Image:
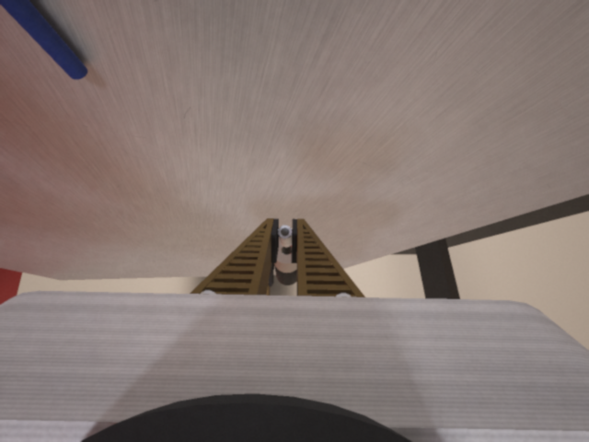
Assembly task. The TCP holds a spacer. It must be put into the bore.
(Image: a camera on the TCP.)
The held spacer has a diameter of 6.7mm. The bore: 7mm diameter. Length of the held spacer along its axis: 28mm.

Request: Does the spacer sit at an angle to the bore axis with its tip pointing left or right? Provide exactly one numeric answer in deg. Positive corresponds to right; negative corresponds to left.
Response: 1
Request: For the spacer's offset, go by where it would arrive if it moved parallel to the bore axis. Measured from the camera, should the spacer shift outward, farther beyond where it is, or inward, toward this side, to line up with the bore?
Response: Outward
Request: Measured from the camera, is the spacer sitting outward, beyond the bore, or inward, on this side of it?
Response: Inward
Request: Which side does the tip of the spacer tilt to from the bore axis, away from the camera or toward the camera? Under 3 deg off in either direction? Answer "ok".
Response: Away
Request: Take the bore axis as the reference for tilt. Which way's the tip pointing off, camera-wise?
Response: Away from the camera.
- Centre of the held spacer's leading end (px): (286, 241)
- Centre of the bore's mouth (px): (286, 249)
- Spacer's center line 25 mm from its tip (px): (285, 233)
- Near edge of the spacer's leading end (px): (286, 247)
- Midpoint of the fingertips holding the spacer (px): (285, 232)
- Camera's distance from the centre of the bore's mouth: 17.4 cm
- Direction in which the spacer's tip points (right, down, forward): [-0.01, 0.24, 0.97]
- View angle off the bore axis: 23 deg
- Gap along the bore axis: 21.2 mm
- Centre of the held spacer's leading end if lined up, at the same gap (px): (286, 235)
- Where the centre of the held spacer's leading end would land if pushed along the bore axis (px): (286, 254)
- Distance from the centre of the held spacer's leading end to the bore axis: 3.8 mm
